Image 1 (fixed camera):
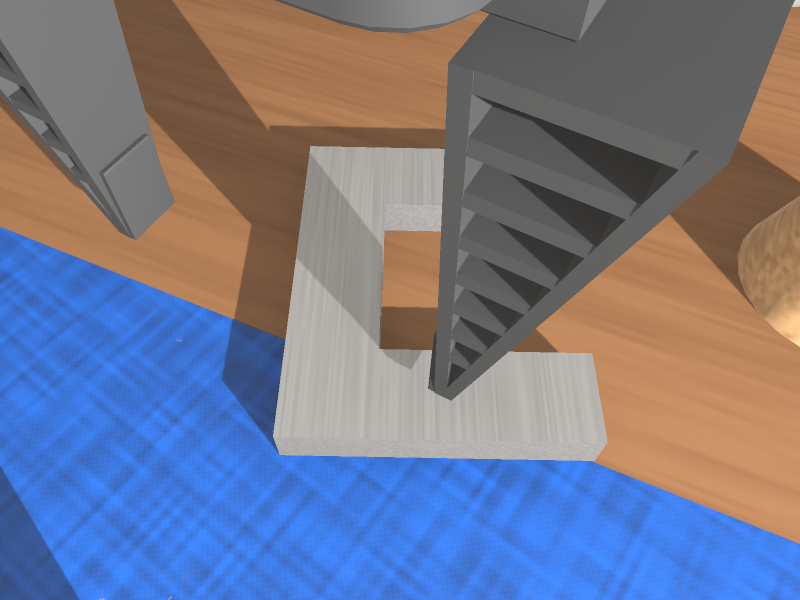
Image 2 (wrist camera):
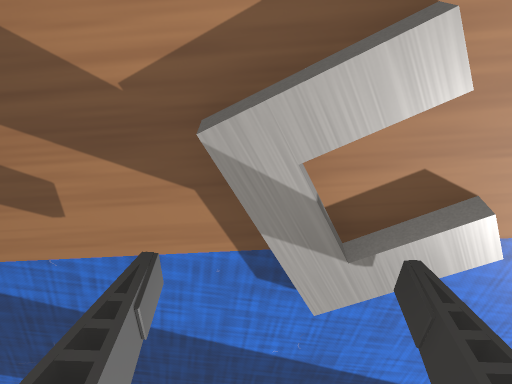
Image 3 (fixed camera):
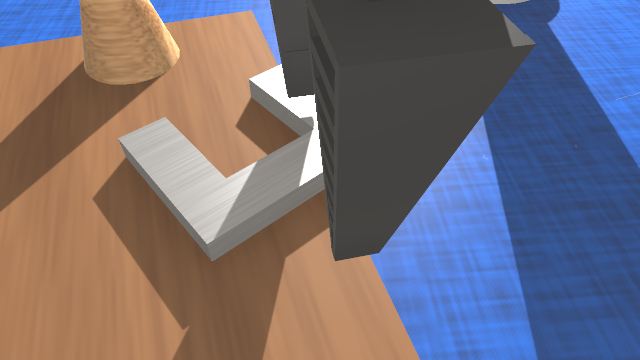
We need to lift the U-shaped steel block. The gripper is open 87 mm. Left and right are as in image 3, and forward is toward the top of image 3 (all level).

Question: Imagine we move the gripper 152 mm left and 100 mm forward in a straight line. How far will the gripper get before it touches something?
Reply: About 91 mm
